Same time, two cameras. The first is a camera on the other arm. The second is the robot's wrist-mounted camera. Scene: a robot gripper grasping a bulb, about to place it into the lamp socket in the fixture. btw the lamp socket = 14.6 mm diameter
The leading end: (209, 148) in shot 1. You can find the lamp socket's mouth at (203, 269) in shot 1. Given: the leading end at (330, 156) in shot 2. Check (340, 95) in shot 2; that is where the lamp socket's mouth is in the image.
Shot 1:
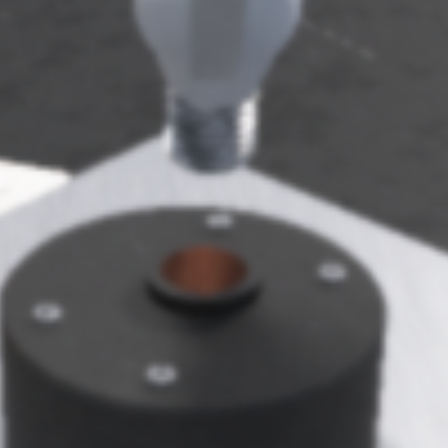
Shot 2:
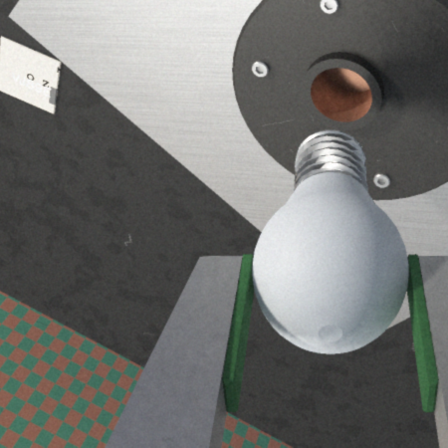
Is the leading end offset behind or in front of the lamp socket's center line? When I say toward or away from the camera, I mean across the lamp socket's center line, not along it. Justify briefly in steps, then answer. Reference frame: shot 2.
Shot 2: leading end at (330, 156), lamp socket at (340, 95)
Shot 1: leading end at (209, 148), lamp socket at (203, 269)
Let g be the gap along the axis, d the offset away from shot 2's camera, and s the offset to the right in shot 2
s ≈ 2.8 mm
In shot 2 it looks 12.0 mm out along the axis: 0.55 g + 0.83 d - 0.01 s = 12.0
In shot 1 it looks 18.9 mm out along the axis: 0.86 g + 0.14 d - 0.49 s = 18.9
Solving: g = 23.8 mm, d = -1.3 mm
Answer: in front

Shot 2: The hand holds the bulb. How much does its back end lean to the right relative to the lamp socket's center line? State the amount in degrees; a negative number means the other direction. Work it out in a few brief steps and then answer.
Leading end at (330, 156)
30 mm back along its center line: (330, 271)
If it were straight, that would be at (287, 269)
The difference has a component of 40.5 px to the right
At about 6.36 px/mm, that's 40.5 / 6.36 = 6.4 mm
Its back end leans asin(6.4 / 30) = 12° that way, so its leading end points to the left
Answer: 12

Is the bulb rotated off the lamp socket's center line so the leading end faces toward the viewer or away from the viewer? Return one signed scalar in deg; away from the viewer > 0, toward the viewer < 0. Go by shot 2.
5

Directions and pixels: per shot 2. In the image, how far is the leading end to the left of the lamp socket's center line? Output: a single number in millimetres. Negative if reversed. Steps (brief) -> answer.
Leading end at (330, 156), lamp socket at (340, 95)
Gap along the axis ≈ 23.9 mm
Pushed straight in, it lands at (354, 95)
Its miss has a component of 12.2 px to the right
Scale that way ≈ 4.32 px/mm
Offset = 12.2 / 4.32 = 2.8 mm
Answer: -2.8
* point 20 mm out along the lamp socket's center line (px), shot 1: (206, 161)
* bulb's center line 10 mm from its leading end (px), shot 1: (212, 98)
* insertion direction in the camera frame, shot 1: [-0.01, 0.88, 0.47]
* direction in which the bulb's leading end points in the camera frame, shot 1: [-0.02, 0.75, 0.66]
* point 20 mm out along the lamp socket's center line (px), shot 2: (320, 145)
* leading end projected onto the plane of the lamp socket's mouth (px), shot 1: (206, 279)

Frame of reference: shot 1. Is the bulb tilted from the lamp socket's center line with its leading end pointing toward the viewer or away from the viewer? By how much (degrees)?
away, 13°

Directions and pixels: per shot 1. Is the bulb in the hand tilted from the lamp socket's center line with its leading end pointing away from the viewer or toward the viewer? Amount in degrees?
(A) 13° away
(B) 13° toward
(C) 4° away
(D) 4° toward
A
